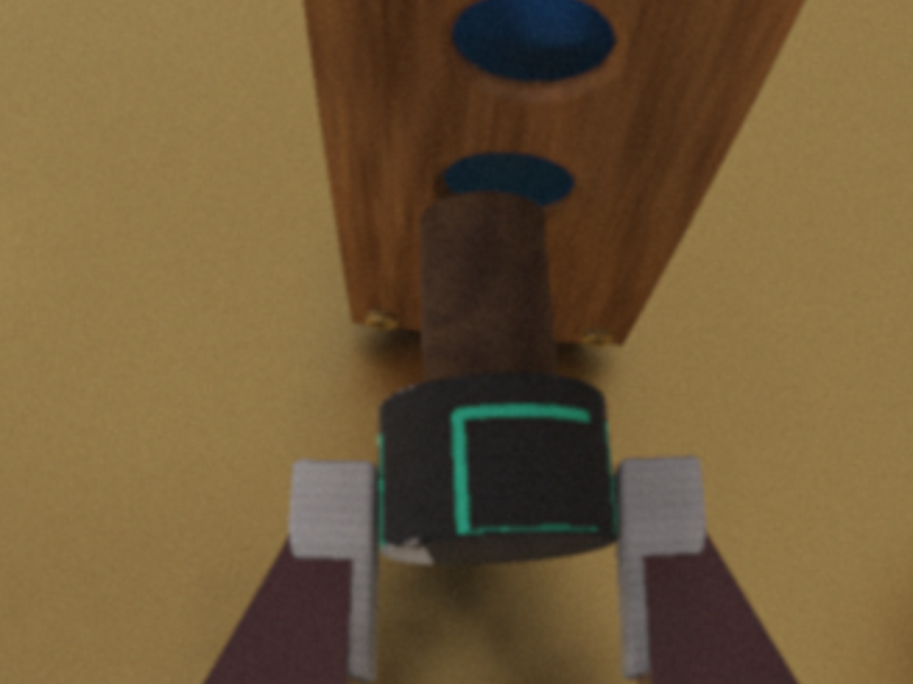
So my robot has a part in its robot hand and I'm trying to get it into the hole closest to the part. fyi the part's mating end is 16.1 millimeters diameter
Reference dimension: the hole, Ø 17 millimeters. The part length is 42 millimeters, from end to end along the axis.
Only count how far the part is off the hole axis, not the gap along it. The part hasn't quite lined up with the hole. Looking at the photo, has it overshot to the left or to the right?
It has overshot to the left.
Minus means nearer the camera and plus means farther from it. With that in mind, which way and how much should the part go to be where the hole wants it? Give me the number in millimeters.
-2.6 mm
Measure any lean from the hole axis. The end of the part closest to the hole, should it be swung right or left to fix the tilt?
It should be swung right.
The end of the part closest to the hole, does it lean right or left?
It leans left.
